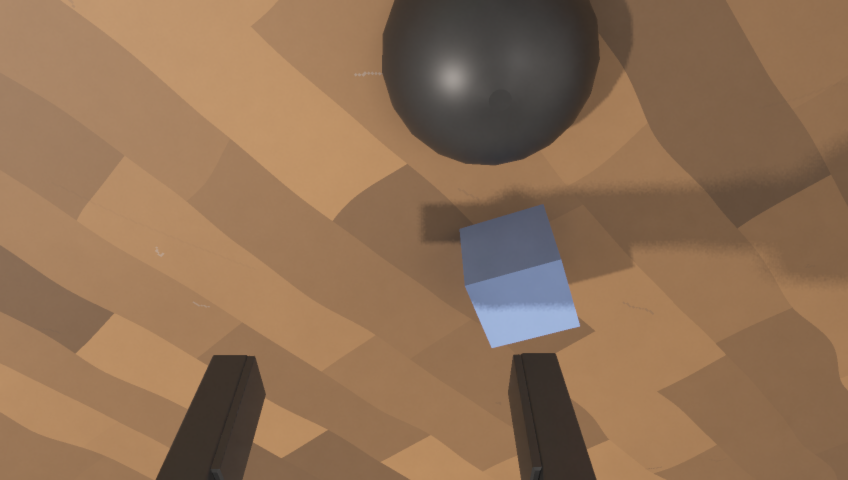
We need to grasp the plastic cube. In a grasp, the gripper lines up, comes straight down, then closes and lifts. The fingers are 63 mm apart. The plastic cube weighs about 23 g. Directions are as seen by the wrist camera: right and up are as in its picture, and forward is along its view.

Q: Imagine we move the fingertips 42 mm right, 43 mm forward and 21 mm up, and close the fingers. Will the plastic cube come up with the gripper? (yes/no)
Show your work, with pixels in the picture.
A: Open fingertips: [426, 281] and [616, 279]
Their height above the table: 17 mm
Way in: clear.
The fingers overlap it by 12 mm from their tips.
Width at the pads: 35 mm
Once gripped, the pads press on it head-on.
Weight: about 23 g
Center of mass: [517, 275], 0 mm horizontally from the middle of where it's gripped
The pads can hold that.
Answer: yes
